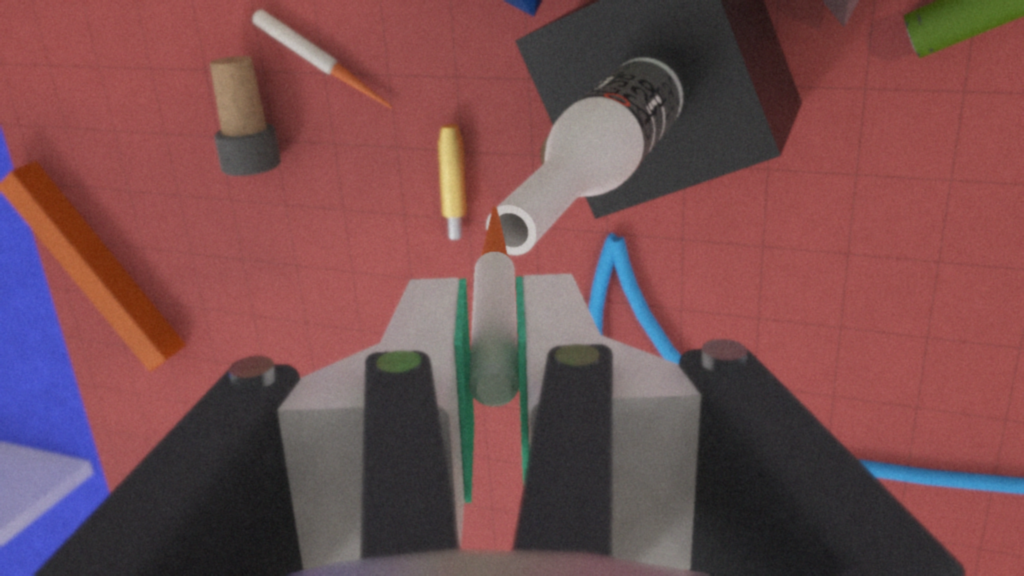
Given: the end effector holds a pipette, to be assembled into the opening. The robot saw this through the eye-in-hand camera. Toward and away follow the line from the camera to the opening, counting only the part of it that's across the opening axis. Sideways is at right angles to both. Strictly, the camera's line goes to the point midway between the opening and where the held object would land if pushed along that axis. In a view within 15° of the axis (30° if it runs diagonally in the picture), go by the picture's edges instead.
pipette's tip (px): (494, 208)
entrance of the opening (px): (511, 230)
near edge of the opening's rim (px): (522, 219)
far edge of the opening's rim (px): (499, 241)
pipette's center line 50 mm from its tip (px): (494, 328)
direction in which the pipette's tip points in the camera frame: [-0.02, -0.42, 0.91]
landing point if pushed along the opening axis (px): (497, 206)
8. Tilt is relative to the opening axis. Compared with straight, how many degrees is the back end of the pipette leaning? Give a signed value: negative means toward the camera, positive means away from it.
-16°
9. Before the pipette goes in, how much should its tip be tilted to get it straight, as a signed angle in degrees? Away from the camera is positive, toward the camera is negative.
-16°
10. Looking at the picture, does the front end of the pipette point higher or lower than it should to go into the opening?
higher
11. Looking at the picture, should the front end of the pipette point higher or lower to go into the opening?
lower
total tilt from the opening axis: 22°
